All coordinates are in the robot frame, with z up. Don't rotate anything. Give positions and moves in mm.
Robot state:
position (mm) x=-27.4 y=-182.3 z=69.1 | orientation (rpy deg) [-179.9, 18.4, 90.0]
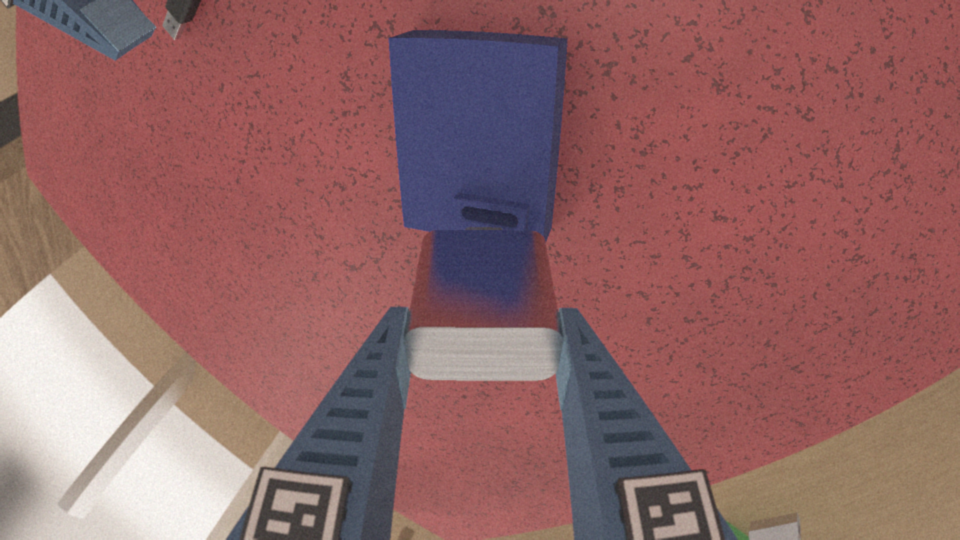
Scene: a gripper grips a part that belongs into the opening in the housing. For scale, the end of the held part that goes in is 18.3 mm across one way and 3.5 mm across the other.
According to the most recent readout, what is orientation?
[-179.9, 18.4, 90.0]

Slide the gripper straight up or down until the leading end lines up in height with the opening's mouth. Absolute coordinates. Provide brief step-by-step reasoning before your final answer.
Now at x=-27.4 y=-182.3 z=69.1
Move by x=0.0 y=0.0 z=-3.6
x: -27.4 + 0.0 = -27.4
y: -182.3 + 0.0 = -182.3
z: 69.1 - 3.6 = 65.5
Answer: x=-27.4 y=-182.3 z=65.5
